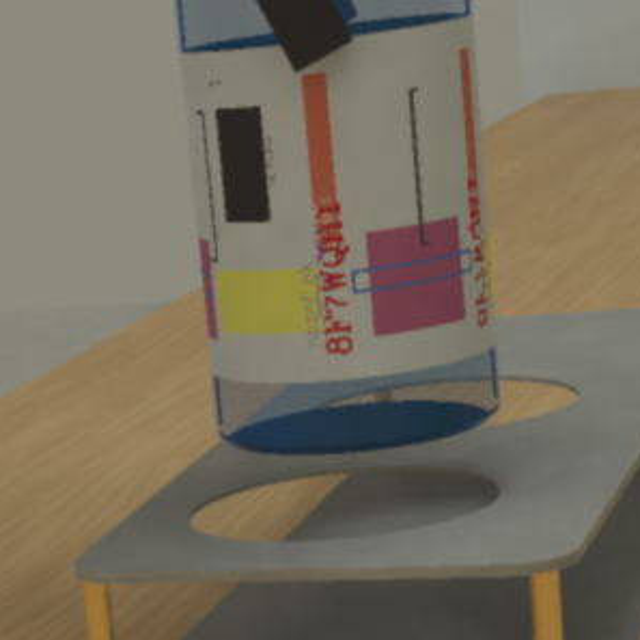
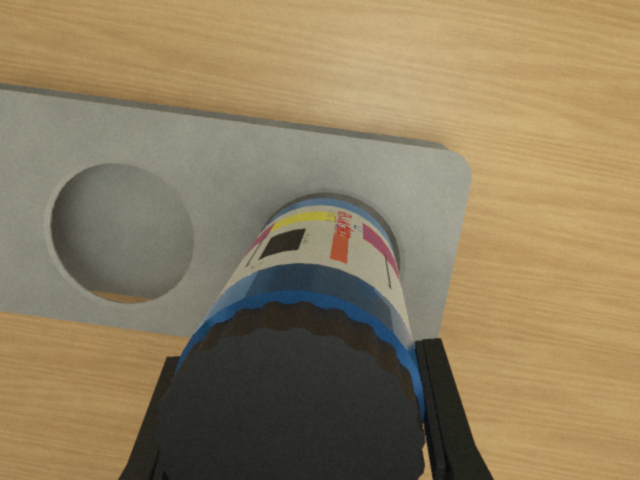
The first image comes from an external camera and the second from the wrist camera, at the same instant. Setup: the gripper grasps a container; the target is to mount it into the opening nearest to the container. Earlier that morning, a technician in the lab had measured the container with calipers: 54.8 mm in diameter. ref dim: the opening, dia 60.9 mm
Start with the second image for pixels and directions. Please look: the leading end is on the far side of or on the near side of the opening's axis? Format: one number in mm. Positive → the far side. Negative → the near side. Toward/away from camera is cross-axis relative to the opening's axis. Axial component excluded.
-4.1

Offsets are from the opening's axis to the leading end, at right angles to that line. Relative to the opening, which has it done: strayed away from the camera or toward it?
toward

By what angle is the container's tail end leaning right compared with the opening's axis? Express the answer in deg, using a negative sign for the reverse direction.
-1

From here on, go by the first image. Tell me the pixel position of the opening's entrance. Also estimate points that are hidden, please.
[342, 497]

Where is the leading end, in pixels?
[358, 426]

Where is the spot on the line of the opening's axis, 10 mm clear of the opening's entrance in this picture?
[338, 448]

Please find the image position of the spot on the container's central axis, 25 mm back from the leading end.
[347, 300]

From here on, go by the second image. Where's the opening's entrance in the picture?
[326, 265]

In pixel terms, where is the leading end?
[323, 266]

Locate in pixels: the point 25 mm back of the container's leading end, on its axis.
[319, 291]

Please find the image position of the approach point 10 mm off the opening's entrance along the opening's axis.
[325, 273]

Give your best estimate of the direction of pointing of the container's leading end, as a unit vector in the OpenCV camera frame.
[0.07, -0.28, 0.96]

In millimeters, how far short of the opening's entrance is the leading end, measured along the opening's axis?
13.9 mm

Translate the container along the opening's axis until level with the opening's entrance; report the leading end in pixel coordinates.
[325, 255]

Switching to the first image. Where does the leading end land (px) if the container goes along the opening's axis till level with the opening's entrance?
[364, 495]
